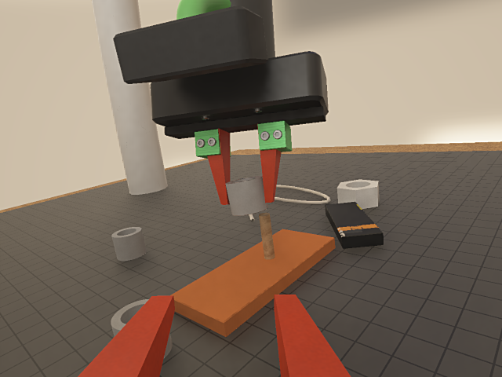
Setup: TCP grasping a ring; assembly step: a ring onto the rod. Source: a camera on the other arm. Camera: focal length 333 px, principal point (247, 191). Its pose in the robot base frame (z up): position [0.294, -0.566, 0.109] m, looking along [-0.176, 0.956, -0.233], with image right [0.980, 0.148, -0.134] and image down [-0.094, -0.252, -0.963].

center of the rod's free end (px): (264, 214)
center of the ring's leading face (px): (250, 210)
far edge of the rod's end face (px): (263, 212)
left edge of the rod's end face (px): (258, 215)
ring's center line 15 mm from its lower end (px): (245, 189)
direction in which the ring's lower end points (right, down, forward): [0.20, 0.97, 0.13]
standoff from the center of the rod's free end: 2.8 mm
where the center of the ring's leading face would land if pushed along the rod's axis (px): (250, 214)
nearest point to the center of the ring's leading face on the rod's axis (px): (263, 210)
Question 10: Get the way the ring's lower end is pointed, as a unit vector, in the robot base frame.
[0.08, -0.09, -0.99]
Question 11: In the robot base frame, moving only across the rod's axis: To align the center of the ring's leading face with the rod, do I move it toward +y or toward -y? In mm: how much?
1.6 mm -y
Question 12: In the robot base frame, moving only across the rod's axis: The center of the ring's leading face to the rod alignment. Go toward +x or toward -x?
+x
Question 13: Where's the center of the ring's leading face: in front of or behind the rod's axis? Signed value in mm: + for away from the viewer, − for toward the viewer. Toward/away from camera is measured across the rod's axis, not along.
3.1
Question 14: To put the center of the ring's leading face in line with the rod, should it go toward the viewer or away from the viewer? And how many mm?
3.1 mm toward
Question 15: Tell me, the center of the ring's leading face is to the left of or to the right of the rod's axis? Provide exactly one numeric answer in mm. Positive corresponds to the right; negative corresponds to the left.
-9.0
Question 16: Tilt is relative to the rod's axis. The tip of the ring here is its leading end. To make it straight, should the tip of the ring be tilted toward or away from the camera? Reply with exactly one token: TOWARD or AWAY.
AWAY
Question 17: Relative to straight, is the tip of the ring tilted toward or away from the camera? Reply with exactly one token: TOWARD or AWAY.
TOWARD
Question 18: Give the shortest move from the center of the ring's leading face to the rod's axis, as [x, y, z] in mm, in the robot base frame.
[9.4, -1.6, 0.0]
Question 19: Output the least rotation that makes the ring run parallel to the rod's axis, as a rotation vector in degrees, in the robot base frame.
[5, 5, 0]
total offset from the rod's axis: 9.5 mm
